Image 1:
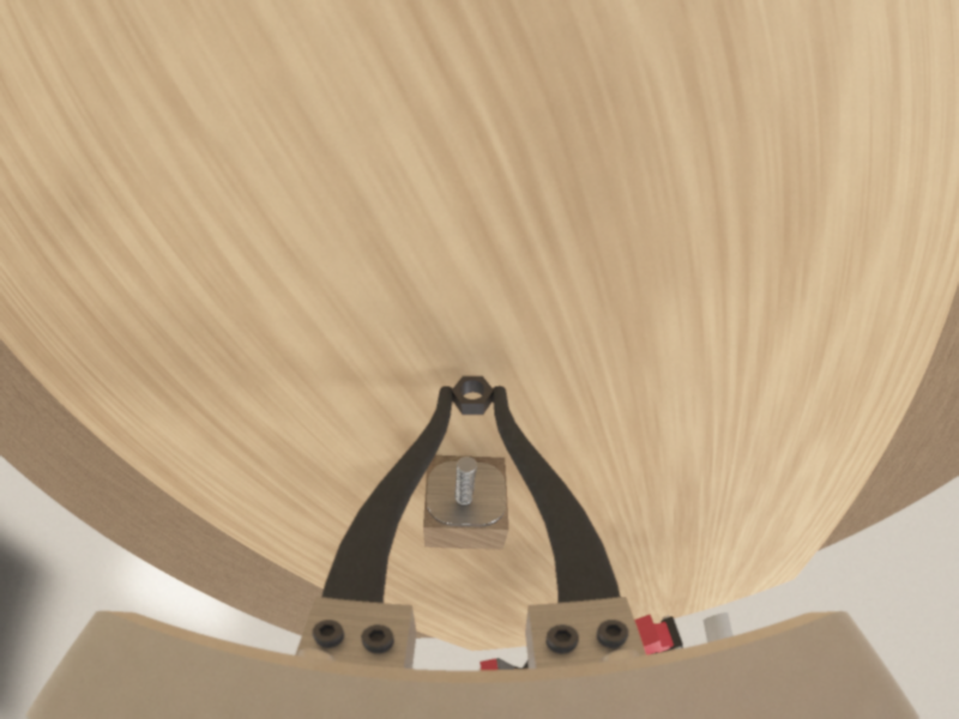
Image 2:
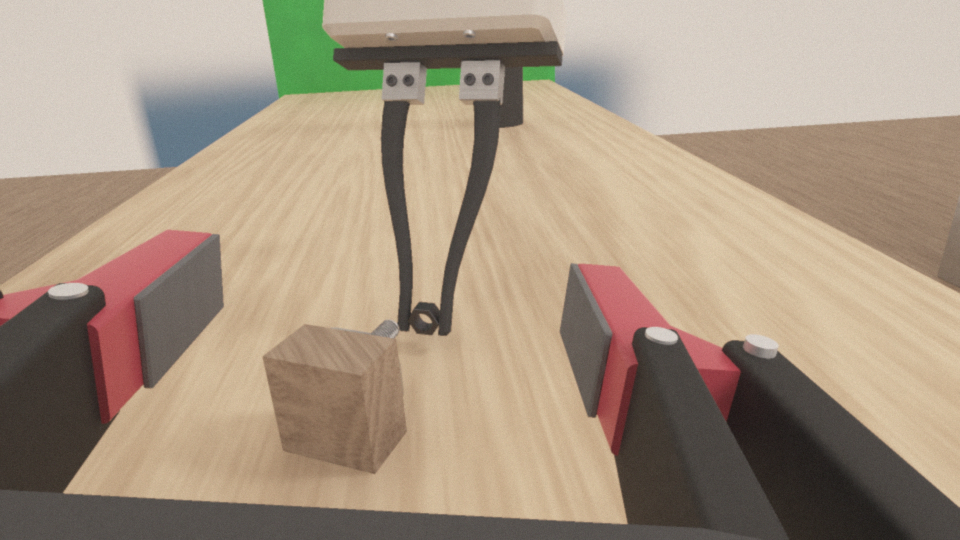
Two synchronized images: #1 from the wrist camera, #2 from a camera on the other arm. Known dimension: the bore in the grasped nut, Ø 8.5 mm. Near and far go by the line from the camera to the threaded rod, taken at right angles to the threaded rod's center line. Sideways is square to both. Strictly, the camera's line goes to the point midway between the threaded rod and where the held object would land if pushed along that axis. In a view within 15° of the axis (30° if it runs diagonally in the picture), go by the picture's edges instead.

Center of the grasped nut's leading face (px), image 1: (472, 401)
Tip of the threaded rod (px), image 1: (466, 464)
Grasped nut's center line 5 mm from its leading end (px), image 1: (472, 392)
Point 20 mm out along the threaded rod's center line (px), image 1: (469, 433)
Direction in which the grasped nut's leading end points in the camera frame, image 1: [0.00, 0.70, 0.71]
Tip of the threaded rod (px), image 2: (390, 327)
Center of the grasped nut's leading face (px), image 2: (422, 322)
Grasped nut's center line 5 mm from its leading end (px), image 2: (426, 316)
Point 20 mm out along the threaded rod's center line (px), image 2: (413, 305)
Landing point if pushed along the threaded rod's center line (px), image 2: (395, 351)
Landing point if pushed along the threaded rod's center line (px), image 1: (468, 442)
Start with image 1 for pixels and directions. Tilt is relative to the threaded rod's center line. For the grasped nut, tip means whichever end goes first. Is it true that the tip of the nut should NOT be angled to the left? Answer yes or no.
no
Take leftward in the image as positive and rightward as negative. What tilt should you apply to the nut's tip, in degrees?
3.9°
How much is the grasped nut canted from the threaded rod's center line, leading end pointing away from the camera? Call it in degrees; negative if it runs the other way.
3.1
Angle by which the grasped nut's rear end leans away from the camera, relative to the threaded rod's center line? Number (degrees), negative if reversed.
-3.1
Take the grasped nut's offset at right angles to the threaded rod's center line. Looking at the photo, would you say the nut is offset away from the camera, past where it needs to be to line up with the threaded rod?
Yes
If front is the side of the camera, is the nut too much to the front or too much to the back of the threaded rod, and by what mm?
Too much to the back, 10.7 mm.
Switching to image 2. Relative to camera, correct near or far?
Near
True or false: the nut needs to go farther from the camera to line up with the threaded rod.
False
